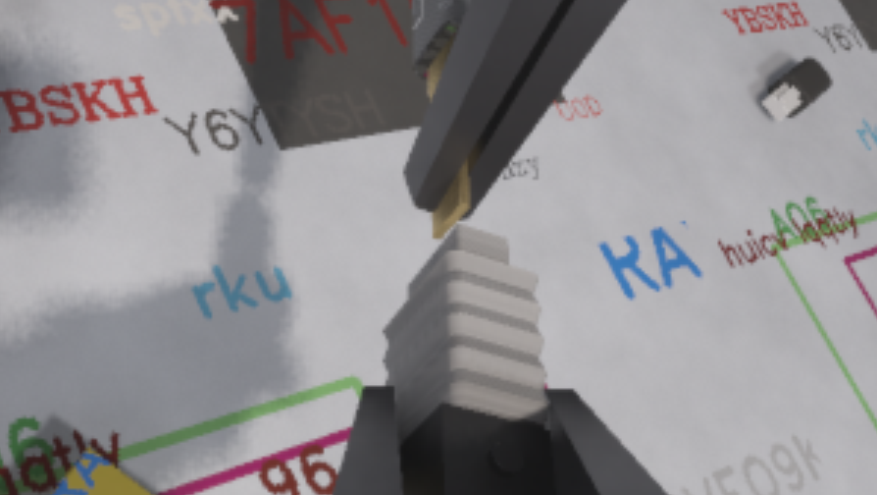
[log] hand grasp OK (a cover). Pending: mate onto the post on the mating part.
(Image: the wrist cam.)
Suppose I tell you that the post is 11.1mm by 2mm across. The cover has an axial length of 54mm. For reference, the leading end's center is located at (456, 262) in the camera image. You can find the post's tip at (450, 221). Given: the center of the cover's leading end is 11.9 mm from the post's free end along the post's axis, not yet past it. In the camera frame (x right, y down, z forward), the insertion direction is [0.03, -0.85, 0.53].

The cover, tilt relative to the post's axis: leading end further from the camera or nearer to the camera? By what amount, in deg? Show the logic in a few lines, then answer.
If it were straight, the cover would be seen about 54° from end-on
It's seen about 51° from end-on
Its back end leans 54 - 51 = 3° nearer to the camera, so its leading end points further from the camera
So: Further, 3°
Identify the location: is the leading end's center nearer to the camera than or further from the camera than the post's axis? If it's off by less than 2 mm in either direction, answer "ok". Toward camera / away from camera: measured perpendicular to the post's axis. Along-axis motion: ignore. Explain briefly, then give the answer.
Leading end at (456, 262), post at (450, 221)
Gap along the axis ≈ 11.9 mm
Pushed straight on, it lands at (454, 207)
Its miss has a component of 14.7 px nearer to the camera
Scale that way ≈ 3.6 px/mm
Offset = 14.7 / 3.6 = 4.1 mm
So: Nearer
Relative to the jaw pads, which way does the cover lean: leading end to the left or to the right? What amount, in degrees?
0°
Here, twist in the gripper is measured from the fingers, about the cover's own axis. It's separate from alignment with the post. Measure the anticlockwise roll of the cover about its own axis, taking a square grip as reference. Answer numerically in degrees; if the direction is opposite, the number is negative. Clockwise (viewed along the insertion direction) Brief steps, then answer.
Across its leading end, its midline runs from (431, 254) to (481, 270)
Square in the fingers, that would run from (428, 262) to (484, 262)
So it's rolled about 24° clockwise
So: -24
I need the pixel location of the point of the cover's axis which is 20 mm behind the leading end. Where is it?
(460, 361)
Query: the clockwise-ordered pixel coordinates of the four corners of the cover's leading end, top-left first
(457, 221), (509, 237), (455, 300), (406, 285)
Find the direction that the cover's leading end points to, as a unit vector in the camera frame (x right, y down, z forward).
[0.03, -0.82, 0.57]
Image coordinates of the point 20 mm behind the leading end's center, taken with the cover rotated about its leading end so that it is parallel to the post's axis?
(460, 364)
